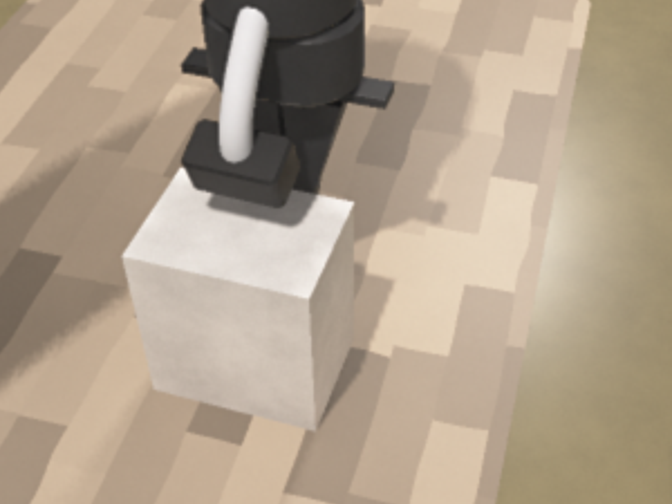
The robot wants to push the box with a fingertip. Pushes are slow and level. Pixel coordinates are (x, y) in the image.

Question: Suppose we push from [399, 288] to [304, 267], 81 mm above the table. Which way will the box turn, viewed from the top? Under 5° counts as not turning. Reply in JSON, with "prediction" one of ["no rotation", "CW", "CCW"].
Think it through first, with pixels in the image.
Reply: In the image, it goes mostly left.
The center of mass is at [248, 300]. Projected to the push's height, it's at [243, 255].
The push's line passes through the center of mass.
Pushing left, through the center of mass, slides it with almost no turn.
Answer: {"prediction": "no rotation"}
